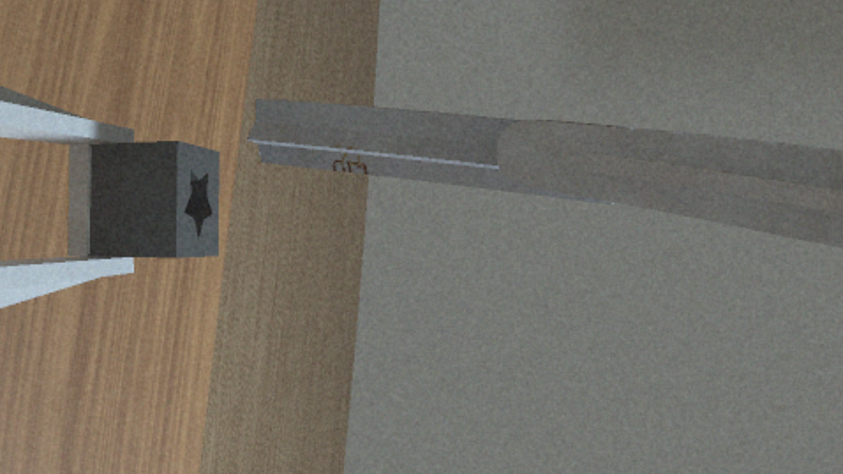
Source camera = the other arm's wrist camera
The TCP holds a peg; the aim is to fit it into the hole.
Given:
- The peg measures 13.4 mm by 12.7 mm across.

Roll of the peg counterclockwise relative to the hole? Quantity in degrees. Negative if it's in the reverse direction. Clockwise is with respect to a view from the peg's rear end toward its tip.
+9
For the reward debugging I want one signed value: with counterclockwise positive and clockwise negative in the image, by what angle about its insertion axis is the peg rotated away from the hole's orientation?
9°
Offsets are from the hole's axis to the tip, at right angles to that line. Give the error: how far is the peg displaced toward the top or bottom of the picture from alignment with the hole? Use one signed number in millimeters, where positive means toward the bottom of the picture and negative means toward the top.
-14.3 mm
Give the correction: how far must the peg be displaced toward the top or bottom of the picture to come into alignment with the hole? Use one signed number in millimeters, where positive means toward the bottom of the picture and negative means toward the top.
+14.3 mm
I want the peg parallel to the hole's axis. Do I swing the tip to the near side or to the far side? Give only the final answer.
Near side
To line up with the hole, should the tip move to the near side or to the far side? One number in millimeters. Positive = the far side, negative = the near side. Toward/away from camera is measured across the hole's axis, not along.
-8.7
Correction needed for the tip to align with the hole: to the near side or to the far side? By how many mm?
Near side, 8.7 mm
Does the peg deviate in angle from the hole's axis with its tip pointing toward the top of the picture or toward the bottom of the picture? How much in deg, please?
Up, 7 degrees
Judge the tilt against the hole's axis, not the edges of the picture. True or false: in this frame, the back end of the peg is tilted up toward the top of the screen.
False
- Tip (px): x=262, y=127
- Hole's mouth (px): x=199, y=201
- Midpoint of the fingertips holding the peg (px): x=506, y=146
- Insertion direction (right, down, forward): [-0.95, 0.00, 0.32]
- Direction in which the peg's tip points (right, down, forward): [-0.87, -0.13, 0.47]
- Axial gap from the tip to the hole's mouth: 10.4 mm
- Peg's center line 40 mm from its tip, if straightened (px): x=465, y=121
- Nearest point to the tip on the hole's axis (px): x=249, y=201
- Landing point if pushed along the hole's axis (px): x=214, y=129
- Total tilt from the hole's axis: 12 degrees
